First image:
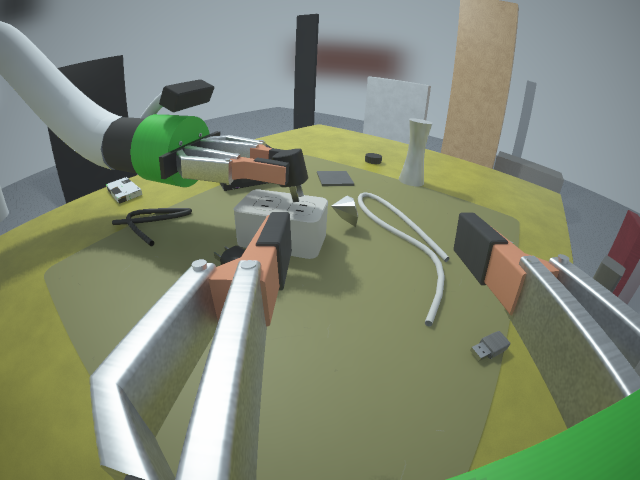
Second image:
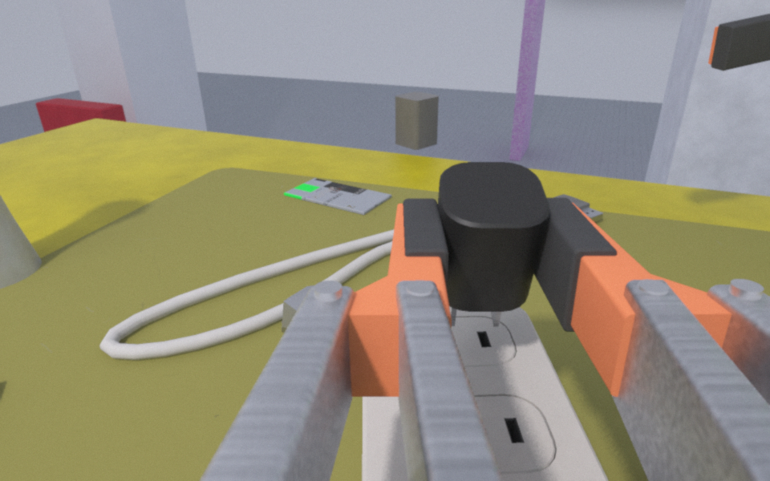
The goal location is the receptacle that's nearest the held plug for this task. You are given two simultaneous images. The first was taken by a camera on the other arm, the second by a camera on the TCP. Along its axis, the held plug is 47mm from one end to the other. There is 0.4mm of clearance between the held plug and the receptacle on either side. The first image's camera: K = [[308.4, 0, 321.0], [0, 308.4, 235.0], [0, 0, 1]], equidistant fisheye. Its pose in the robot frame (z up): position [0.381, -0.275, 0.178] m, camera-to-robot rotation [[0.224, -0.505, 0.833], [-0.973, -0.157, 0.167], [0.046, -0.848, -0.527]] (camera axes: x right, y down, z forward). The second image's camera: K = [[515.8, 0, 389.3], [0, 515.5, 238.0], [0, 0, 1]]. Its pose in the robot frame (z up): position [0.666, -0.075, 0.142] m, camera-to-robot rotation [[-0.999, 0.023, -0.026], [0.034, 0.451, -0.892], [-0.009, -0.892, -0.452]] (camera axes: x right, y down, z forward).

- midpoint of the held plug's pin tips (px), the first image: [298, 199]
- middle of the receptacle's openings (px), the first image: [301, 207]
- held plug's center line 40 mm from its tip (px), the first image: [288, 159]
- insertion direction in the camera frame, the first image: [-0.05, 0.85, 0.53]
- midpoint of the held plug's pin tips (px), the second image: [472, 318]
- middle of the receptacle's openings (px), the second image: [463, 339]
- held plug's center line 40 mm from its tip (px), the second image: [489, 213]
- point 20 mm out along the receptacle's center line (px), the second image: [467, 284]
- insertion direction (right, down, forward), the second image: [0.01, 0.89, 0.45]
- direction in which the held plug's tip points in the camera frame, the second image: [0.00, 0.75, 0.66]
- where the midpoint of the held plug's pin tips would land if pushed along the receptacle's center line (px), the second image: [470, 345]
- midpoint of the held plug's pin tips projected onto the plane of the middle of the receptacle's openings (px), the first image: [298, 208]
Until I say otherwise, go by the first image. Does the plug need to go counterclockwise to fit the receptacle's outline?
Yes
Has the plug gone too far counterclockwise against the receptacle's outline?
No
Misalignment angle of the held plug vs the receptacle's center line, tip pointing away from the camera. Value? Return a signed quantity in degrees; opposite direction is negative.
-4
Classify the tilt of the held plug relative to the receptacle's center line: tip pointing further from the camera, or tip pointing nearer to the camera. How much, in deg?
nearer, 4°
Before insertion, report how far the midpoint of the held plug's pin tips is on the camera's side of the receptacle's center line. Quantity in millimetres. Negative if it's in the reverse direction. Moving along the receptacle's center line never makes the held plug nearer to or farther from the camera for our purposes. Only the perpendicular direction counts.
0.9
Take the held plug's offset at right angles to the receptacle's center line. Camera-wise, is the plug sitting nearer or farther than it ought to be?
nearer
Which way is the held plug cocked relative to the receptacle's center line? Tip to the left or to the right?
right
